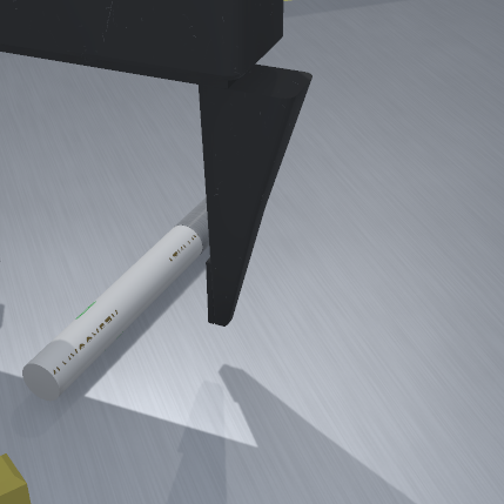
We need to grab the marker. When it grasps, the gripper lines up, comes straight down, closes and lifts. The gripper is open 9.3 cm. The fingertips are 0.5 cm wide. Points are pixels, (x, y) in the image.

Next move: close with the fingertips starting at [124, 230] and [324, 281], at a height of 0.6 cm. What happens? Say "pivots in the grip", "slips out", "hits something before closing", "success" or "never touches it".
success
